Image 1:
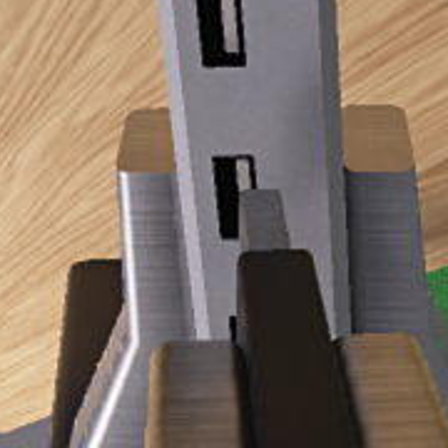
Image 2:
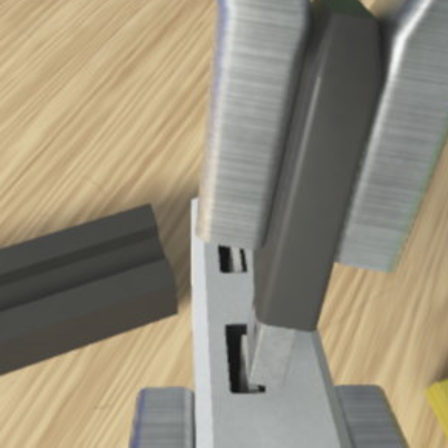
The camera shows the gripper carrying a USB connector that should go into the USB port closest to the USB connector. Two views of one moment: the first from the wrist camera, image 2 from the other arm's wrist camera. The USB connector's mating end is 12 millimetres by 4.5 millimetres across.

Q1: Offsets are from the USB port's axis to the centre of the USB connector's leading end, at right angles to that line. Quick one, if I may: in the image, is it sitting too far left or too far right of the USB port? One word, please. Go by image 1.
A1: right

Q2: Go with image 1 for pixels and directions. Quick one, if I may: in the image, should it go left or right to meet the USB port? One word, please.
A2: left

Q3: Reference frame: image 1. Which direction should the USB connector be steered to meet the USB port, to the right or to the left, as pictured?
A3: It should be steered to the left.

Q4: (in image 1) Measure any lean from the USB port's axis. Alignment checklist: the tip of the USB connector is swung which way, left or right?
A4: left

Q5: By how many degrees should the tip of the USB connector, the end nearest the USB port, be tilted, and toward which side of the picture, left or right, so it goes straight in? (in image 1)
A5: 7.9° to the right

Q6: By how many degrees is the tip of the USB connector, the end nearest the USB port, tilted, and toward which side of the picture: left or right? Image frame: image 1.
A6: 7.9° to the left

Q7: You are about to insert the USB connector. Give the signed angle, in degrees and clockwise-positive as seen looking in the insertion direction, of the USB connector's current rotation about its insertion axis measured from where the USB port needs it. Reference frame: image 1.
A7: +4.7°

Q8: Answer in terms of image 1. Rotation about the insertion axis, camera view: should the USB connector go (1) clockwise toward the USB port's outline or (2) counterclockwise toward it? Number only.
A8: 2

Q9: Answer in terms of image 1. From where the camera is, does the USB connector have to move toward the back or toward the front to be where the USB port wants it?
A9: front

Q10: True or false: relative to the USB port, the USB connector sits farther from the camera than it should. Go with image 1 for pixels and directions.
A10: True

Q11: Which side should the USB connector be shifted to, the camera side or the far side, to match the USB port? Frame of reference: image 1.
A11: The camera side, 1.7 mm.
